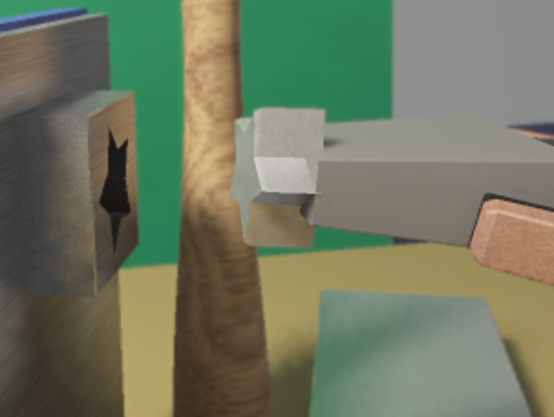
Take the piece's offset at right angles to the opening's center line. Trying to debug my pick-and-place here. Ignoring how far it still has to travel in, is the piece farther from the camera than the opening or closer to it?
Closer

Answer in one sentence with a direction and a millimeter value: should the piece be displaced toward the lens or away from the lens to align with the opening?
It should be displaced 9.6 mm away from the lens.

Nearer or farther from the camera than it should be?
nearer

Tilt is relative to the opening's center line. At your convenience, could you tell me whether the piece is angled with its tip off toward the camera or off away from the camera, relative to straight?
Toward

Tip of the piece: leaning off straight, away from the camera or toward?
Toward

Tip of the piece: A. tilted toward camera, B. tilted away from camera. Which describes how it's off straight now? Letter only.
A

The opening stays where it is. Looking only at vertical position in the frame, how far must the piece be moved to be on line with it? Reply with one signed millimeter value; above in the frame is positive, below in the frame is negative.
-3.2 mm

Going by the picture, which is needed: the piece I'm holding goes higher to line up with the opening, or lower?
lower

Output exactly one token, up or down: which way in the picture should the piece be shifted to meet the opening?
down
